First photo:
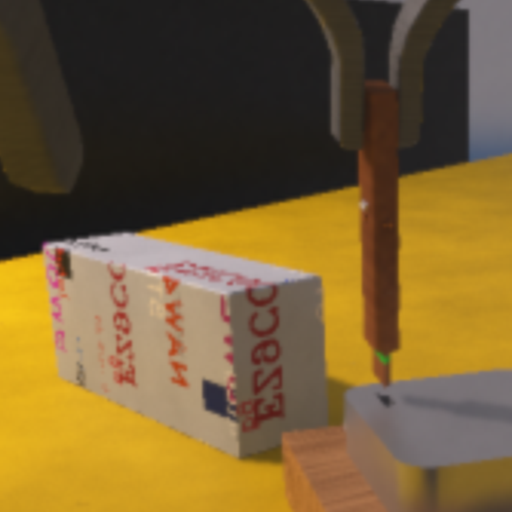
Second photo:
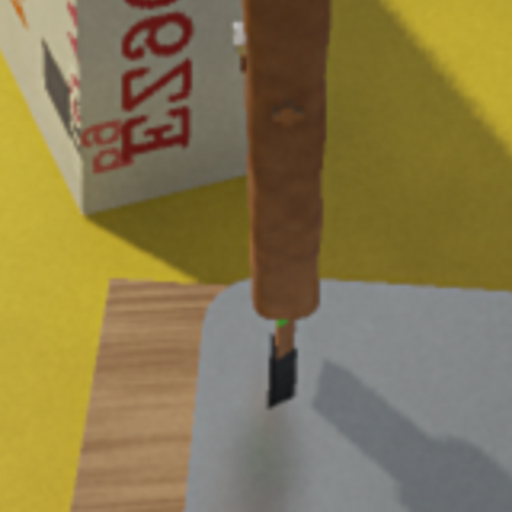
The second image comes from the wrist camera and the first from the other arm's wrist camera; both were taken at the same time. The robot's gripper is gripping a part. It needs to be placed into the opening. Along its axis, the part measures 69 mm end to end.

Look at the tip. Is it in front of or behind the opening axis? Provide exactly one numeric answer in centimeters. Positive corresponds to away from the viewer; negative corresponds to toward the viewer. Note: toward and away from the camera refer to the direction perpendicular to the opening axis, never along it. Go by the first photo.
0.22
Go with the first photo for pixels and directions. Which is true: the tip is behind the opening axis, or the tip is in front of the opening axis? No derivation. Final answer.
Behind
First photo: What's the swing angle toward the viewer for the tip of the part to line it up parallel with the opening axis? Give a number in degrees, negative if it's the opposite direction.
14
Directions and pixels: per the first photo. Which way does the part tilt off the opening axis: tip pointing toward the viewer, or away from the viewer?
Away
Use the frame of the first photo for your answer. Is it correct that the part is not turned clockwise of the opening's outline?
Yes
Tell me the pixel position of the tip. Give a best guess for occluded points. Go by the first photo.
[382, 379]
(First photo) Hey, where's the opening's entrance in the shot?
[386, 400]
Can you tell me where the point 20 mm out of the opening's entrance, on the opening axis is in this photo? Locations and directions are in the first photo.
[384, 317]
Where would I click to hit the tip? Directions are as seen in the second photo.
[284, 324]
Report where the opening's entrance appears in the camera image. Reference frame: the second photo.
[283, 371]
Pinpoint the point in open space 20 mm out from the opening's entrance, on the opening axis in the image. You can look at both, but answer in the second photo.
[297, 227]
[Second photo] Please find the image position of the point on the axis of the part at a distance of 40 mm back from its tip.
[284, 68]
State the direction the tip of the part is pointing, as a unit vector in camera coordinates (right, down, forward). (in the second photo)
[-0.01, 0.61, 0.80]
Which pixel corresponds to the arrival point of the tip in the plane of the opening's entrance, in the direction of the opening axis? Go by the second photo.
[281, 353]
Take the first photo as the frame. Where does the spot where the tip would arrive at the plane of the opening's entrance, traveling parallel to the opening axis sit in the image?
[382, 397]
